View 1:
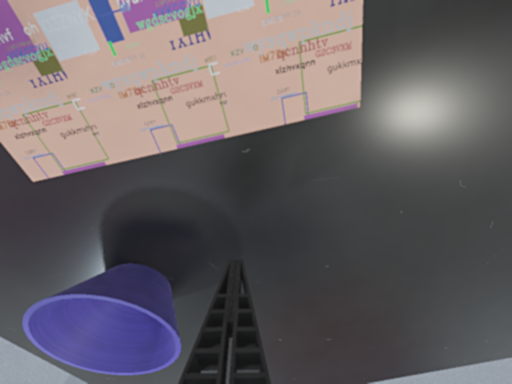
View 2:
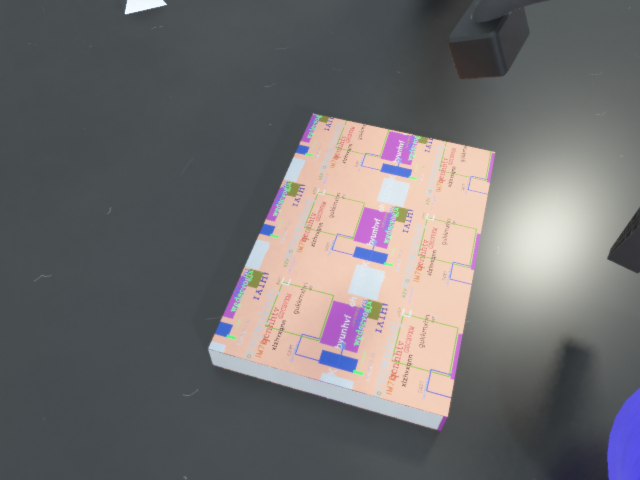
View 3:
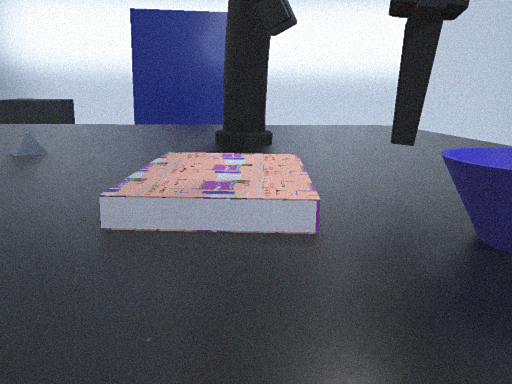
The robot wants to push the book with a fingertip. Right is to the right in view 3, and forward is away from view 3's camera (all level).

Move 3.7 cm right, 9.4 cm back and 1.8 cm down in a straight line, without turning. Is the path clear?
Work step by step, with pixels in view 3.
Path of the gripper's tip: [401, 144] to [505, 191]
Height above the table: 4.3 cm to 2.5 cm
After 5.9 cm, a finger hits the bowl at [476, 147].
Answer: No
